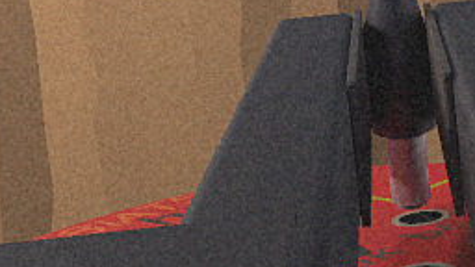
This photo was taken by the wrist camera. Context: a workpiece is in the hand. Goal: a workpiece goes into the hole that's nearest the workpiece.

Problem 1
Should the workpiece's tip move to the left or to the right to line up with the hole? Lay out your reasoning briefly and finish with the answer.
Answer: Tip at (412, 204), hole at (420, 217)
Gap along the axis ≈ 1.5 mm
Pushed straight in, it lands at (413, 214)
Its miss has a component of 7.2 px to the left
Scale that way ≈ 7.24 px/mm
Offset = 7.2 / 7.24 = 1.0 mm
So: right
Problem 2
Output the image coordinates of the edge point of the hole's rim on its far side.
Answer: (420, 212)
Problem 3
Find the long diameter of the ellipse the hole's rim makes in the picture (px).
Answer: 44 px
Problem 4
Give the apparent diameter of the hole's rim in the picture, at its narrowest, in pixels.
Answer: 12 px
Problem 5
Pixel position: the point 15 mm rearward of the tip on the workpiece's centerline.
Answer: (401, 99)
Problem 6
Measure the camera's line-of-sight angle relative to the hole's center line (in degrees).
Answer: 75°
